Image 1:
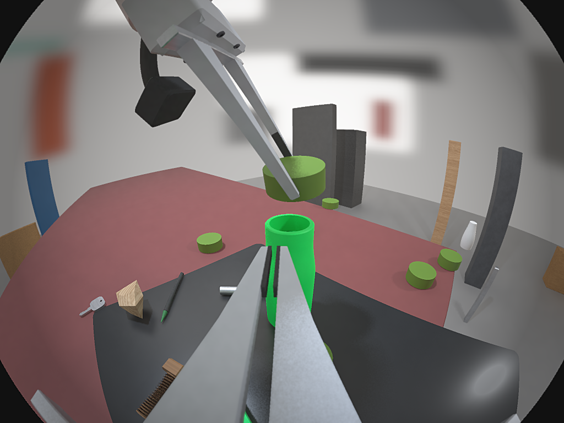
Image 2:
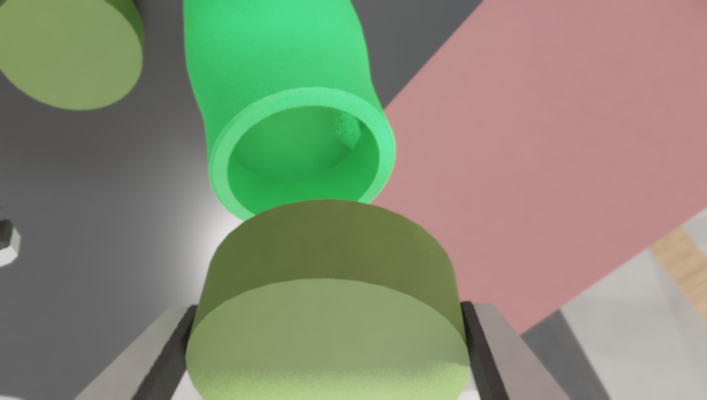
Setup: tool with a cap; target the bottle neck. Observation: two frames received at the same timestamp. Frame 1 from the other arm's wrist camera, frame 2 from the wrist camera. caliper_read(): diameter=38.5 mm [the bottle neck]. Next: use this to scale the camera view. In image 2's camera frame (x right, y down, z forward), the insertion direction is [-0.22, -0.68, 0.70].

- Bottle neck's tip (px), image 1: (289, 222)
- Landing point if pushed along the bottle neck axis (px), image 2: (305, 185)
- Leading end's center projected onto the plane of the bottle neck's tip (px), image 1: (295, 222)
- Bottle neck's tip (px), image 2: (305, 169)
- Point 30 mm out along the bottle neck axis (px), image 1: (289, 184)

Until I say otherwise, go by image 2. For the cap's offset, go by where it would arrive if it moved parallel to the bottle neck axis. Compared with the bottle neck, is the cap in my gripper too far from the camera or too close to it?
It's too far from the camera.

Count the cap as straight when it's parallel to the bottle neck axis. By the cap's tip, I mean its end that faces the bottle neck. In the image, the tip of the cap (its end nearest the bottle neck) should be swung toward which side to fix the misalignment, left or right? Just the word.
left

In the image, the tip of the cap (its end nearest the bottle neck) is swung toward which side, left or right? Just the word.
right
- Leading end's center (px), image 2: (332, 292)
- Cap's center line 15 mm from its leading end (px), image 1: (293, 167)
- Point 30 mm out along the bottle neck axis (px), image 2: (333, 283)
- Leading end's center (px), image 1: (295, 186)

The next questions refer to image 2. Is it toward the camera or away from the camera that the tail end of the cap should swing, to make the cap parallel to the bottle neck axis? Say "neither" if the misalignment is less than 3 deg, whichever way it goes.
Away

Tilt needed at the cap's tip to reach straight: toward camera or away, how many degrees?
Toward, 6°
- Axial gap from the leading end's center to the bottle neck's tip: 28.6 mm
